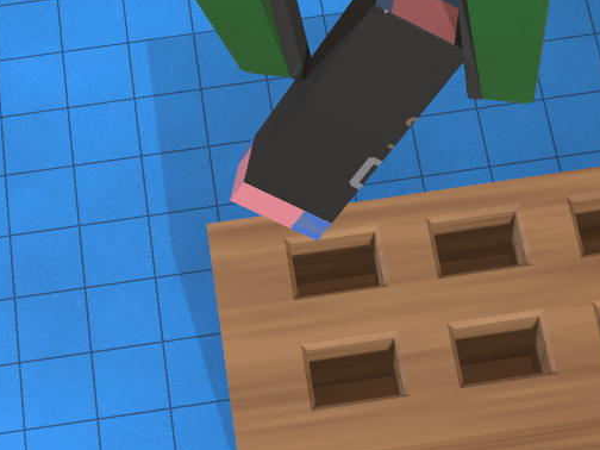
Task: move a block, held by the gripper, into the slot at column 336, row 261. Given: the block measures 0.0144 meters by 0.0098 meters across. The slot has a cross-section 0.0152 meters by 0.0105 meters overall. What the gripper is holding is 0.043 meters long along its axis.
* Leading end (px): [278, 198]
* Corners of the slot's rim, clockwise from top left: [289, 241], [374, 229], [384, 282], [298, 295]
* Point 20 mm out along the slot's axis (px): [334, 208]
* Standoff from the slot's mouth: 47 mm
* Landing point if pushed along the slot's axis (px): [292, 326]
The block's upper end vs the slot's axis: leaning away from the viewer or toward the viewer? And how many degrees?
11° away
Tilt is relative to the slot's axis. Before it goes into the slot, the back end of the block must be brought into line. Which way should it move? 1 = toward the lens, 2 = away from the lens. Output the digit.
1
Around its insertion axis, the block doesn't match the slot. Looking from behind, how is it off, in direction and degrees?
Clockwise by 20°
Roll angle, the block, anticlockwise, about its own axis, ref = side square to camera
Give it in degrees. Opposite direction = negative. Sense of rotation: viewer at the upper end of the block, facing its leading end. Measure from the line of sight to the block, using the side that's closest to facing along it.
18
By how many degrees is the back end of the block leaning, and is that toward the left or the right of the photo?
30°, toward the right.
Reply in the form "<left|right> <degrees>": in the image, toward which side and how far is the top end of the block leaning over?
right 30
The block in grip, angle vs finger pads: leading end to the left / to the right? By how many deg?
31° left
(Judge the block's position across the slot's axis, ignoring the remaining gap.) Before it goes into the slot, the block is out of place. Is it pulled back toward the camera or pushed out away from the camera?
Pulled back
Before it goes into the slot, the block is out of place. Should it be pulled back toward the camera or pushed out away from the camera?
Pushed out
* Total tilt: 32°
